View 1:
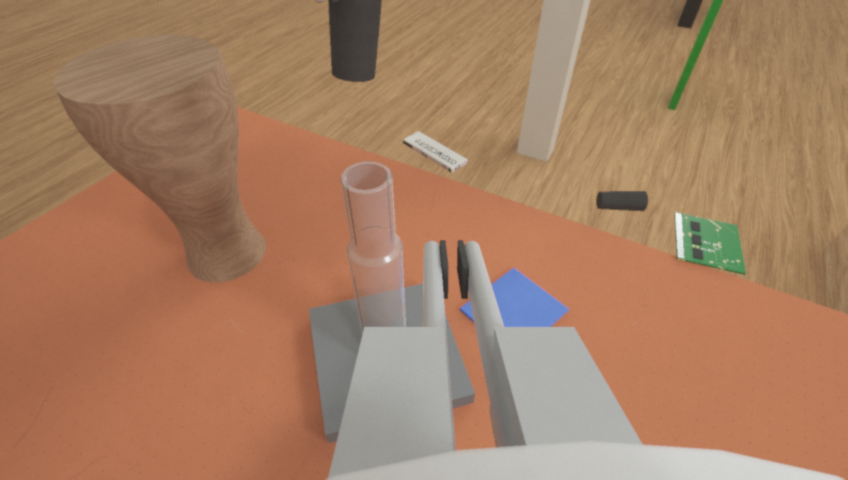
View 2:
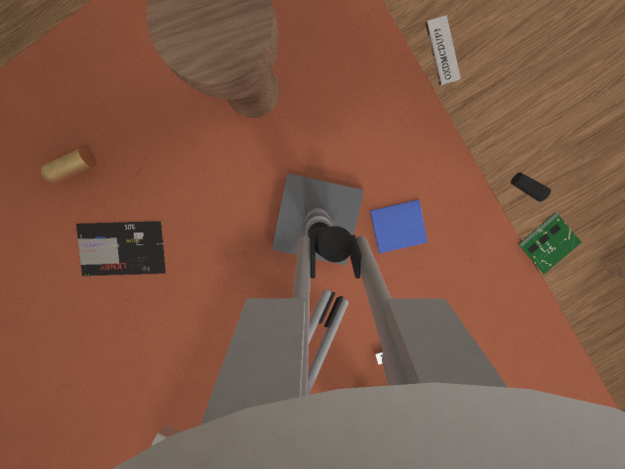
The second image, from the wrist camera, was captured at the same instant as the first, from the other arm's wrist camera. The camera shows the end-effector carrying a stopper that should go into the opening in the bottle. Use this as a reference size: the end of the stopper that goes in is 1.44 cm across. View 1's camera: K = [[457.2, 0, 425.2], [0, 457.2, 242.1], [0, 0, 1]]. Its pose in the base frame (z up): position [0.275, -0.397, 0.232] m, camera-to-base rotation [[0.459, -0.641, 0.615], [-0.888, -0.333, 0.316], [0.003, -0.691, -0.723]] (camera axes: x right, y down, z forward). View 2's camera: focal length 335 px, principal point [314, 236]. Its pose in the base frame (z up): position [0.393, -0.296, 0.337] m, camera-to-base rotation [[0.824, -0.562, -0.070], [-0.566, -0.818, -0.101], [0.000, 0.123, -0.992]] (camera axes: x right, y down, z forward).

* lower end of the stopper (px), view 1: [353, 74]
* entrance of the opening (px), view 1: [366, 176]
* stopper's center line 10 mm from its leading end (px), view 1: [354, 39]
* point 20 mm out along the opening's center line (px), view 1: [360, 127]
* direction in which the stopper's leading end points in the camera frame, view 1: [-0.12, 0.79, 0.61]
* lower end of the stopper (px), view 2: [320, 240]
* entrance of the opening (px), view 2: [319, 234]
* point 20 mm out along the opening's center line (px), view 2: [320, 238]
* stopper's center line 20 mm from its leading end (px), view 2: [329, 242]
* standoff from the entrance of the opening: 37.8 mm
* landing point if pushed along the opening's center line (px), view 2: [319, 232]
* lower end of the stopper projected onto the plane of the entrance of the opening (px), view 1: [365, 174]
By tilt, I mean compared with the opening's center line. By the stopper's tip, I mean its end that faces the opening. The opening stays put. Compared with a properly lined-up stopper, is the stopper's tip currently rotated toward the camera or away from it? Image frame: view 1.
The tip is rotated 7° toward the camera.
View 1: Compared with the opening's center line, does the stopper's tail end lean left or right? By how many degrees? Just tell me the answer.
8 deg right
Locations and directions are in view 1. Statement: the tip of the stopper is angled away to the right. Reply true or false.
false
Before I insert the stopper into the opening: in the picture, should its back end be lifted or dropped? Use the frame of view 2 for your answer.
Dropped
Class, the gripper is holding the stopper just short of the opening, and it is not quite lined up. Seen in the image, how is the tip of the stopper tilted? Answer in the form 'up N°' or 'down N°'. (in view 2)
down 4°
